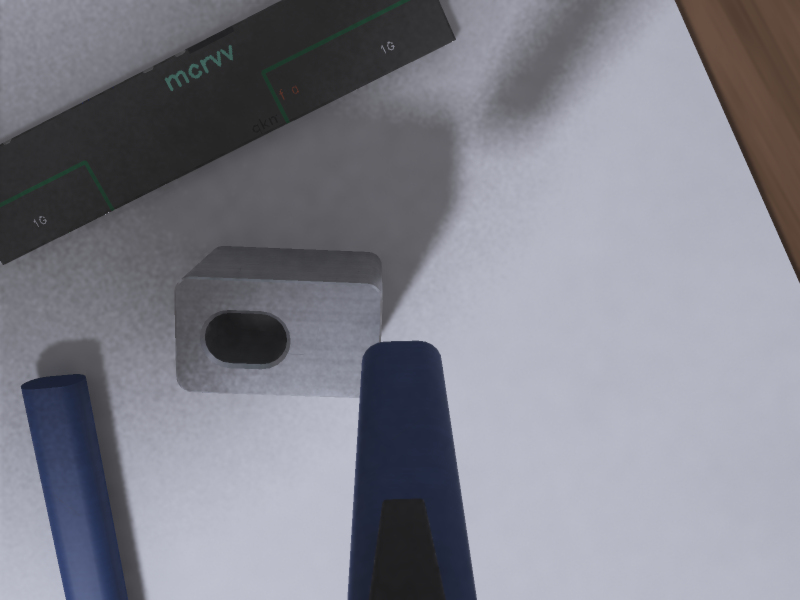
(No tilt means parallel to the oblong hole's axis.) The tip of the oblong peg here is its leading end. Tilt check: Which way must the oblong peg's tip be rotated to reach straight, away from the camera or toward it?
The tip must be rotated 8° away from the camera.
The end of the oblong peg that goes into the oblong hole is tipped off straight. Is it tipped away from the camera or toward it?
toward
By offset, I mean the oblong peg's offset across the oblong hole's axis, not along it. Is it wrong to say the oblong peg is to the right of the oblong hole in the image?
No
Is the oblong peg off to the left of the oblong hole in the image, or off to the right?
It's off to the right.
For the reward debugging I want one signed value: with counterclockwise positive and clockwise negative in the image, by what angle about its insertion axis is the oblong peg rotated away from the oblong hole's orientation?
4°
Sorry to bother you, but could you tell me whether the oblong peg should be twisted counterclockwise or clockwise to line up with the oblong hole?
Clockwise
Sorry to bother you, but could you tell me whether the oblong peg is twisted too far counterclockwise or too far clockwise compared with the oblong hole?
Counterclockwise
